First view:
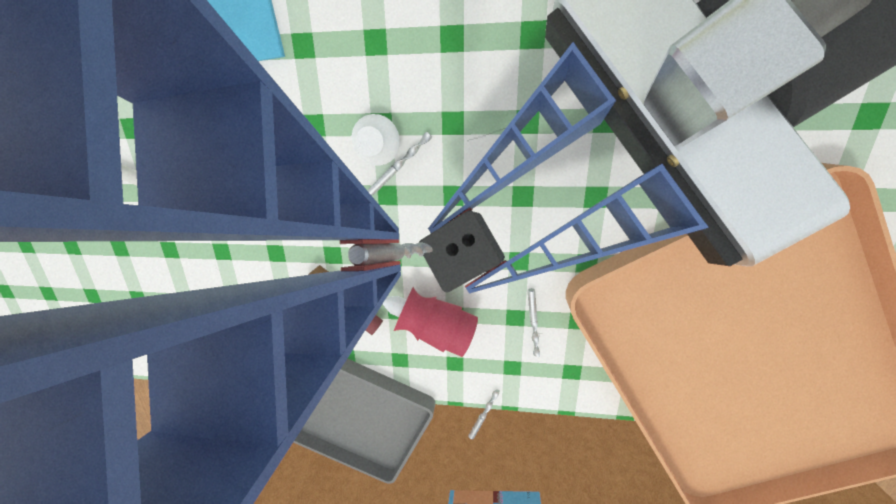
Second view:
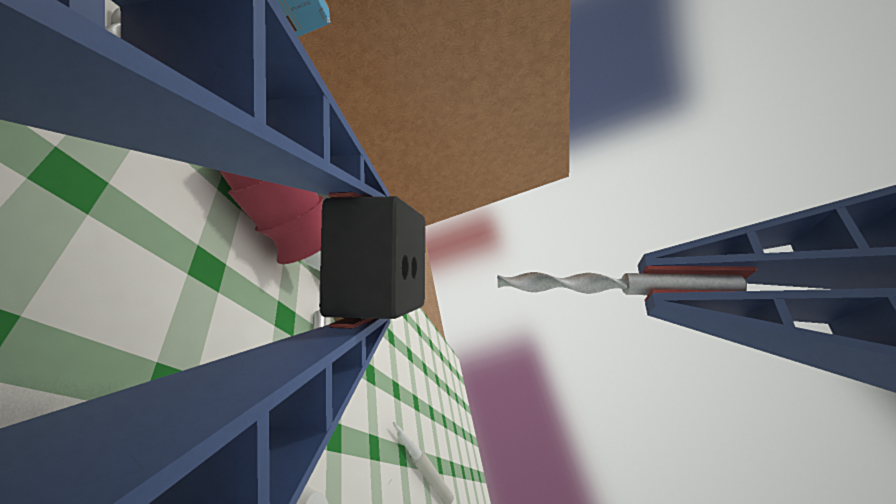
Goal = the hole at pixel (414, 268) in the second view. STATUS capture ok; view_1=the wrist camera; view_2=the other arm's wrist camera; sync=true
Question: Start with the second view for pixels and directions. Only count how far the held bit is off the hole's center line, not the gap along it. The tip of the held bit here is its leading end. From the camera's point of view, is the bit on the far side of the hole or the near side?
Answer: The far side
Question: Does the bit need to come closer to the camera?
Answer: Yes.
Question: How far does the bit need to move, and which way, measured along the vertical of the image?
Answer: 3 mm toward the top
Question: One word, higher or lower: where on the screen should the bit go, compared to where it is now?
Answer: higher
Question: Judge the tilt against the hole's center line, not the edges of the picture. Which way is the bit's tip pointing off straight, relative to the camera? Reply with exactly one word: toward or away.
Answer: away
